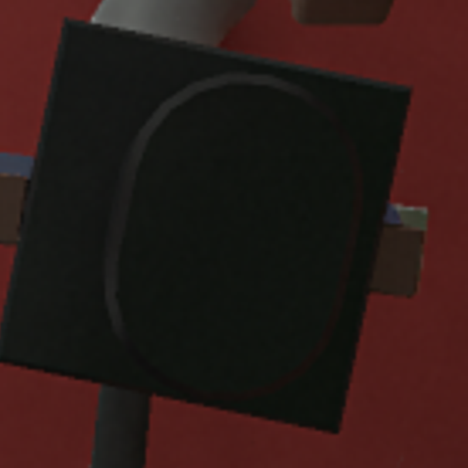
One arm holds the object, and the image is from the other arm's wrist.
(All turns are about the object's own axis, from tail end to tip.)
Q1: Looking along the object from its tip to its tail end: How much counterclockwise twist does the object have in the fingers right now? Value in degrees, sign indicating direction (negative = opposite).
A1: -4.3
